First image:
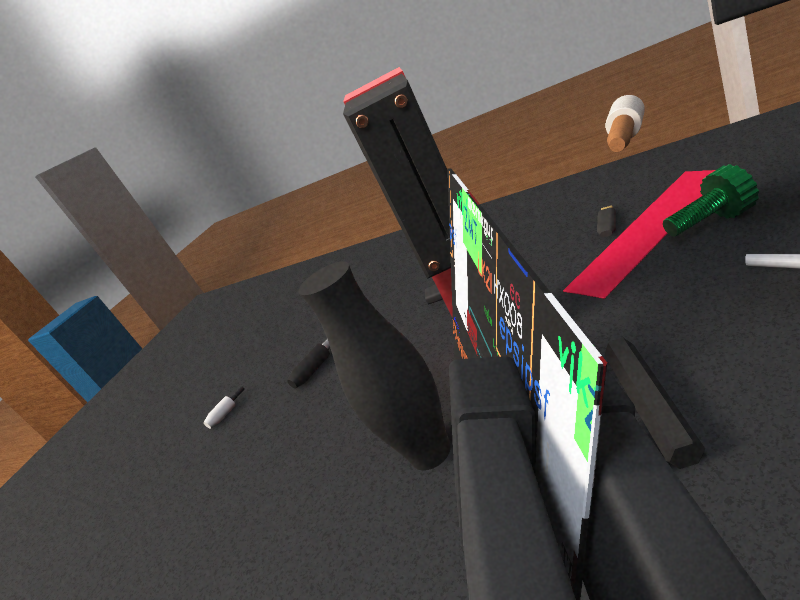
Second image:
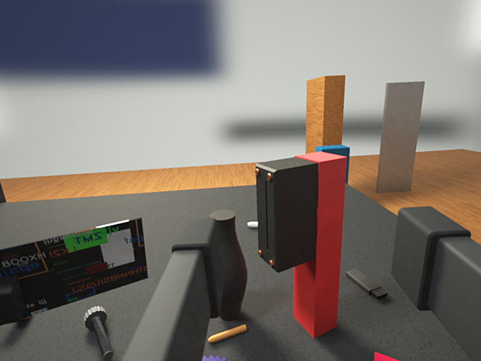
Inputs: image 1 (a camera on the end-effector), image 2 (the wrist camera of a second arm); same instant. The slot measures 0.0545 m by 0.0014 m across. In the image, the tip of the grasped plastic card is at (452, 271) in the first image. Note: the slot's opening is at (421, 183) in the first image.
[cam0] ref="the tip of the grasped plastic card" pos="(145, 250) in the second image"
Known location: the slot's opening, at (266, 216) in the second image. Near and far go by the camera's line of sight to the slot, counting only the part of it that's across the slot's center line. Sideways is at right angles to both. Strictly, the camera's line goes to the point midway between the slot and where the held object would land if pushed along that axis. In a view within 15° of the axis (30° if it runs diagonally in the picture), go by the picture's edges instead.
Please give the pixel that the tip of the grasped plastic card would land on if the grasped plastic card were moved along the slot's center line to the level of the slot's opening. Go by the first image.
(421, 186)

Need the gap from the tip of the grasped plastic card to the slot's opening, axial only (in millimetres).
86 mm

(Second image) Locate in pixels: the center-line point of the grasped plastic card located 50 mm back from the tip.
(45, 278)

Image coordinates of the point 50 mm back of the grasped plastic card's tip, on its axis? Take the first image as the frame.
(501, 380)

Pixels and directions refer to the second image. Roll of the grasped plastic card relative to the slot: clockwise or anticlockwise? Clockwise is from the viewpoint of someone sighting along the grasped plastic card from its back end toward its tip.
clockwise

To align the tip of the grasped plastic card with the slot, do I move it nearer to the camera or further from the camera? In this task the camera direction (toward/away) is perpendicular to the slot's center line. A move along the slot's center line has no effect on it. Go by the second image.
nearer

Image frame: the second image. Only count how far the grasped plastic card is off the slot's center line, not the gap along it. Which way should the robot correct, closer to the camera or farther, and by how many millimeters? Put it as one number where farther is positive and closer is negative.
-1 mm

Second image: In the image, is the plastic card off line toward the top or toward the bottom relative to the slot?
Toward the bottom

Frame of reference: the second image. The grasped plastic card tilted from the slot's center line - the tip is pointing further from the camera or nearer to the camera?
further

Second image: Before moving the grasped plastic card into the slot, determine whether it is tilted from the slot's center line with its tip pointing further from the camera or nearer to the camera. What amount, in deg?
further, 2°

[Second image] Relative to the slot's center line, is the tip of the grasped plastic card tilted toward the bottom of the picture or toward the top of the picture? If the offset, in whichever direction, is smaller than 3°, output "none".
none

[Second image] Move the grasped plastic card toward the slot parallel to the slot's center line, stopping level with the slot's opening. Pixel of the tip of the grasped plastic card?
(266, 218)
